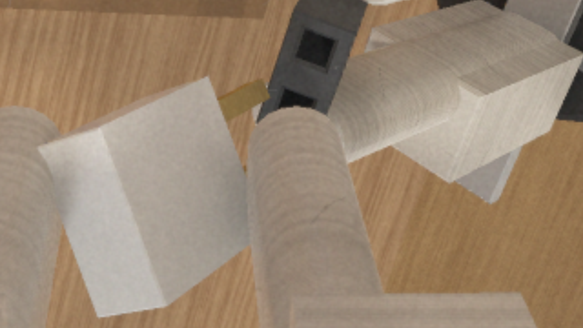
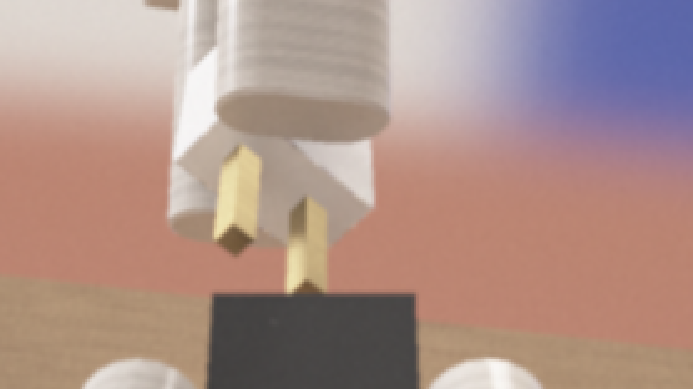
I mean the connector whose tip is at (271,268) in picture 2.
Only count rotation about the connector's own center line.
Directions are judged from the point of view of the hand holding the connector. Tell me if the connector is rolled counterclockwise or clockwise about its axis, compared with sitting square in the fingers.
Counterclockwise
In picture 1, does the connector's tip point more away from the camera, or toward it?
Away
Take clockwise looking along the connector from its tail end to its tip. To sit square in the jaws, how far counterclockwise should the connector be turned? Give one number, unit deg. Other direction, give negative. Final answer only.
-26
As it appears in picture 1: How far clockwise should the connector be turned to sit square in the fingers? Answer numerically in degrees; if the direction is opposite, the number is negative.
26
